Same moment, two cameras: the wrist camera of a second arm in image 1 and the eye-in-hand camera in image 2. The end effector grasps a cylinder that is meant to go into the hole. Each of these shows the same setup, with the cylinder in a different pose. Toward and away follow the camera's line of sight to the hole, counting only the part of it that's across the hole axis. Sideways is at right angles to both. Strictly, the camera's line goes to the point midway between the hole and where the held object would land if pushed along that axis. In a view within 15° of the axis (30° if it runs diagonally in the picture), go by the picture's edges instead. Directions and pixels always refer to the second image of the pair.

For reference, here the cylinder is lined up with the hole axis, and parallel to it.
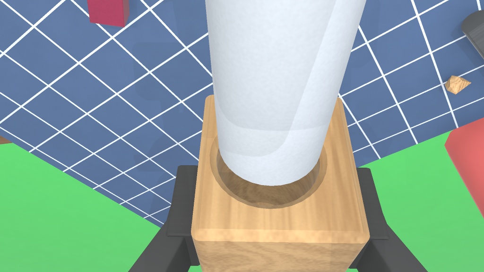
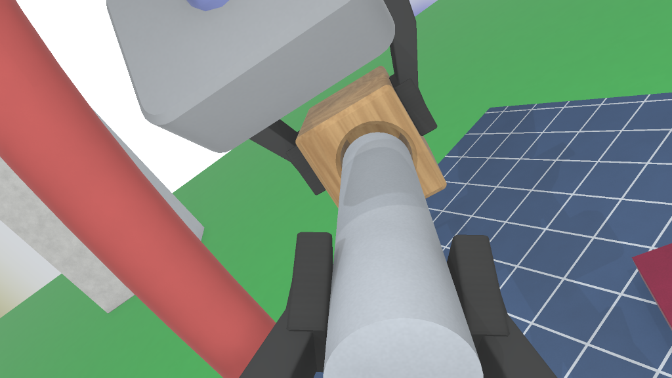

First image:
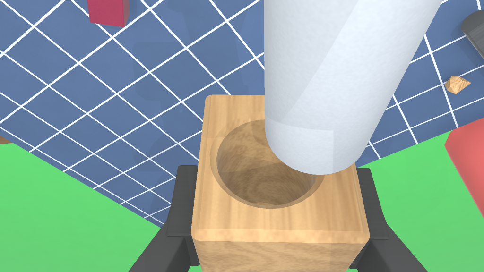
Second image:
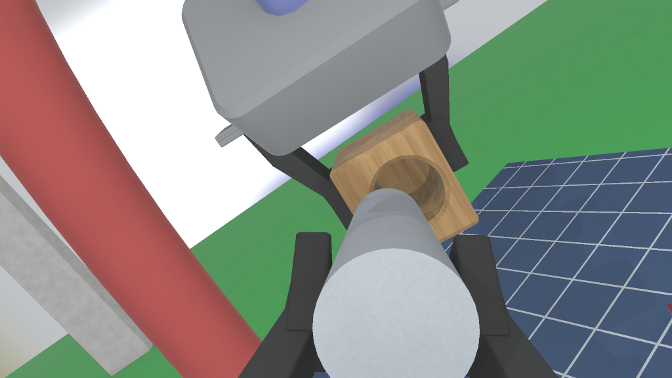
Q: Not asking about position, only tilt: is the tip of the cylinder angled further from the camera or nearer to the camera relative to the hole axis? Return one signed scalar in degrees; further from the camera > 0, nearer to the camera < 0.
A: +9
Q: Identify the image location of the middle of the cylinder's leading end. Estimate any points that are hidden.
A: x=387, y=222
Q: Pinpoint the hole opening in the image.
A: x=409, y=194
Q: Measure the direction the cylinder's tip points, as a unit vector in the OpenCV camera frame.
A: [0.09, -0.08, 0.99]

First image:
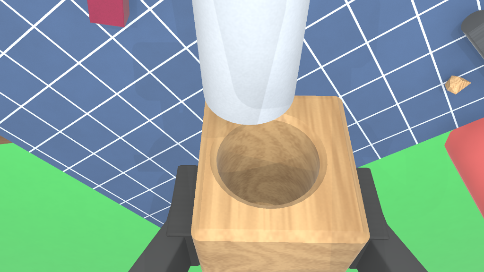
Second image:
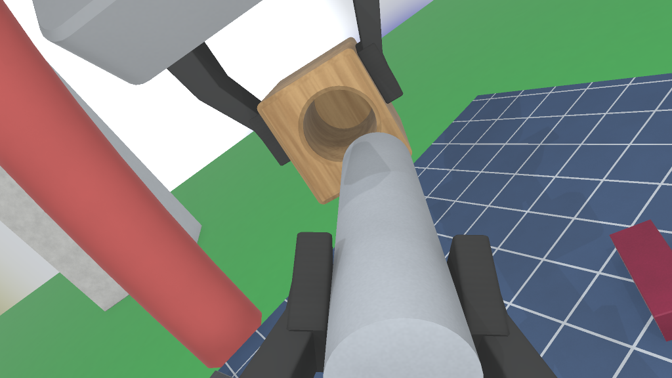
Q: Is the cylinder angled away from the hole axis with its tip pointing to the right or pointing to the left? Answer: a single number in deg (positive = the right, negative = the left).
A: 0
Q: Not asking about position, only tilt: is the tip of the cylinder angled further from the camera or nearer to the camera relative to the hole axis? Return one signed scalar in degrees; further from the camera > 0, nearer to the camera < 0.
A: 0
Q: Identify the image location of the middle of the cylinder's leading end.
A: x=377, y=166
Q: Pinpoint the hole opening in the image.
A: x=339, y=127
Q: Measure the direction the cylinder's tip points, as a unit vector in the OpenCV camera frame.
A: [0.04, -0.36, 0.93]

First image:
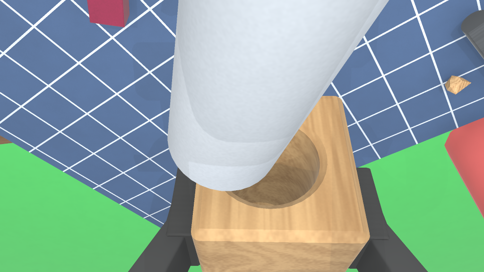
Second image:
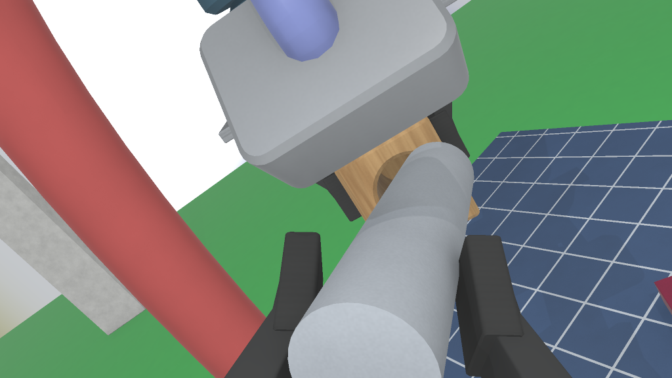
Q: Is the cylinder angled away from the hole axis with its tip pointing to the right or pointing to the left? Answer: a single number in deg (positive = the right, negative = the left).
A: +14
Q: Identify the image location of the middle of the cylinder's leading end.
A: x=437, y=176
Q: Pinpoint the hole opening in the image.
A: x=412, y=189
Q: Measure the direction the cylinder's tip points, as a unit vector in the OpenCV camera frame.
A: [0.29, -0.31, 0.90]

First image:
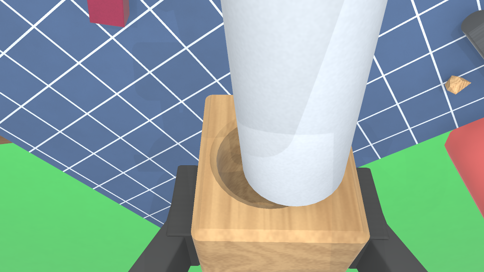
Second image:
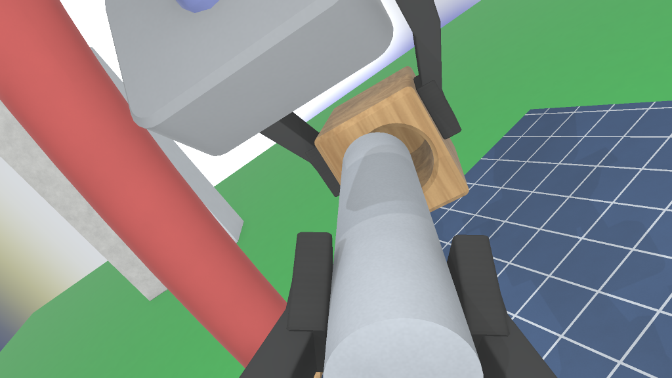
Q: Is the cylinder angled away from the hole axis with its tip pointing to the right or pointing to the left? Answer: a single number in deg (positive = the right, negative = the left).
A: -5
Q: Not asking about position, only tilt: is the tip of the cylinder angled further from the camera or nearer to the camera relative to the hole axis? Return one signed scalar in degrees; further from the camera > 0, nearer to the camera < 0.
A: +1
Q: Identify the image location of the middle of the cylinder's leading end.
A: x=377, y=166
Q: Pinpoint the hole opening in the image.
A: x=396, y=164
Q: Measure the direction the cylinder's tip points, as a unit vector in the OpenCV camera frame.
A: [0.04, -0.36, 0.93]
